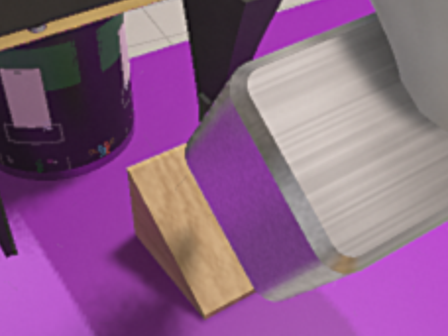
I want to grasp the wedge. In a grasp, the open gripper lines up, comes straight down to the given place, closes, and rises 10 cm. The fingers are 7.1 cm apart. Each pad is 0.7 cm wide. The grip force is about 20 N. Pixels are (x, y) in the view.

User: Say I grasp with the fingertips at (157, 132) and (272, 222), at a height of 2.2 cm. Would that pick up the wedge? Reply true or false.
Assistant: false
